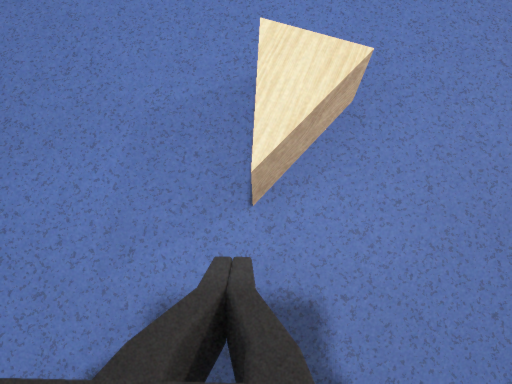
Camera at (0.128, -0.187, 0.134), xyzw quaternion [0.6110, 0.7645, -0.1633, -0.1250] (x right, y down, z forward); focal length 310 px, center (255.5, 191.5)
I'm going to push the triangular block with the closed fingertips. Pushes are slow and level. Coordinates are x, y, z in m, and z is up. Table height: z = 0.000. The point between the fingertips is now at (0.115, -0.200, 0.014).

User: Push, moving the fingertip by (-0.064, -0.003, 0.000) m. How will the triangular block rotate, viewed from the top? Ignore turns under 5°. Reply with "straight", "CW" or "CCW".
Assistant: CW

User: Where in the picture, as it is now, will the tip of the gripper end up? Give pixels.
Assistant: (261, 138)

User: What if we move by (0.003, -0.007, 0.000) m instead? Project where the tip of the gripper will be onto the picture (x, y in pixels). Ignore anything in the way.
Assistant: (213, 285)
